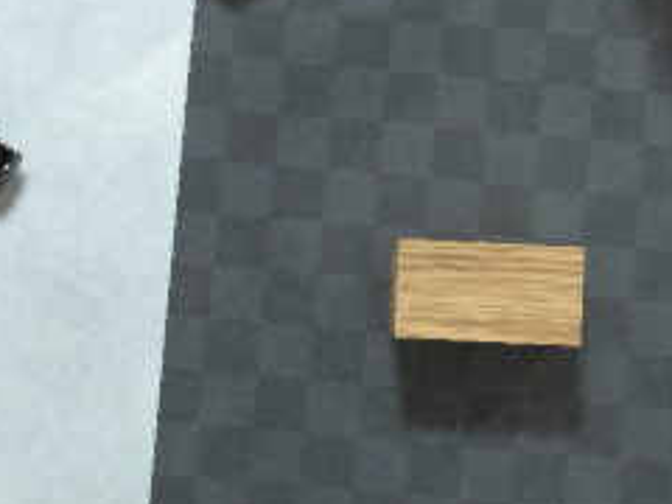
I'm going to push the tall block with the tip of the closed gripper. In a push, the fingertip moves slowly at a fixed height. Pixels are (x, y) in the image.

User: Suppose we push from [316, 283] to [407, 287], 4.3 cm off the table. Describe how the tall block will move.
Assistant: It slides along with almost no turn.
